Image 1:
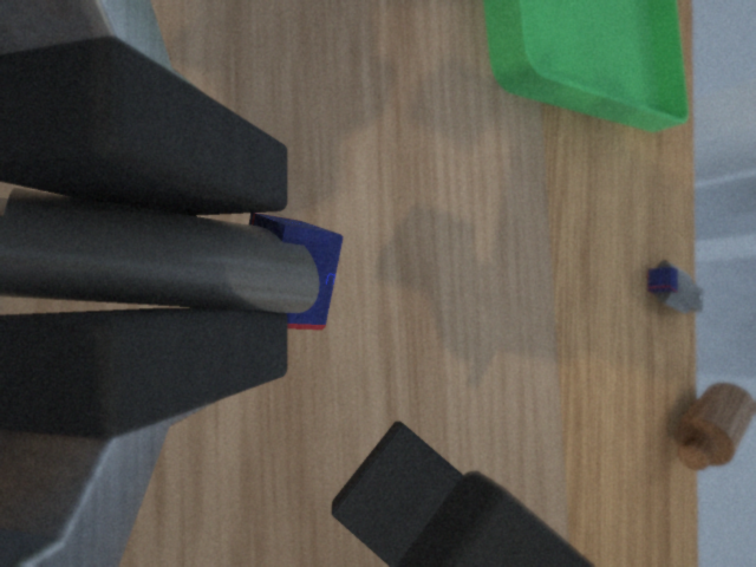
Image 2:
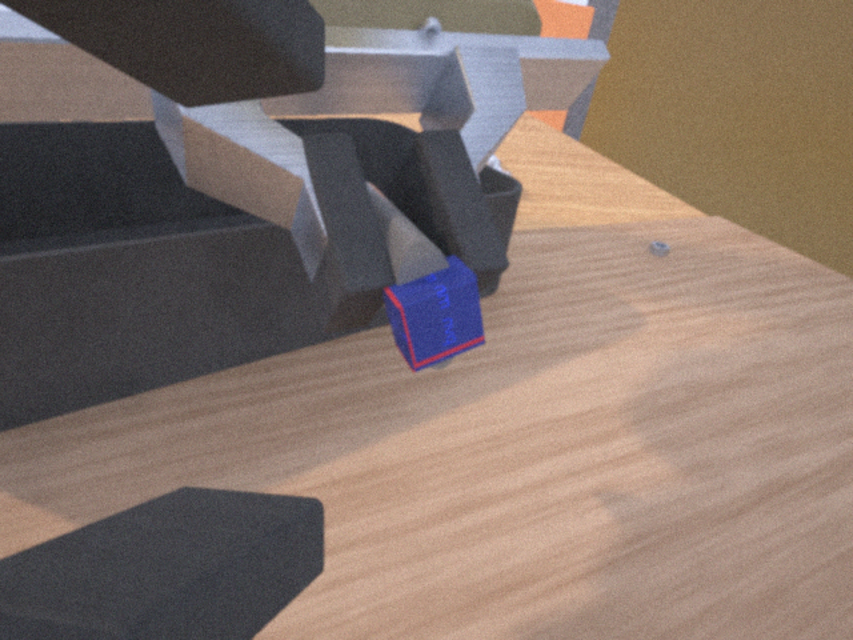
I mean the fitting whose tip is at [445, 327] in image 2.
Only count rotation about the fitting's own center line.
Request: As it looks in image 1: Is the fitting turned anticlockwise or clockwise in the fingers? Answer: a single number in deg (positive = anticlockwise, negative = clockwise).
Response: -15
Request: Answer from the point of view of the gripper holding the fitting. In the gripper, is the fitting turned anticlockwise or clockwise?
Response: Clockwise
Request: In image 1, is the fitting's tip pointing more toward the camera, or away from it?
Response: Away
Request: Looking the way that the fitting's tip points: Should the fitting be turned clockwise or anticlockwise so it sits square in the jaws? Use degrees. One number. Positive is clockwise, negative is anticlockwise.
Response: -15
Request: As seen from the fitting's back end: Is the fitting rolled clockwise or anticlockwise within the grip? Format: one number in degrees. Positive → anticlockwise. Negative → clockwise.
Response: -15
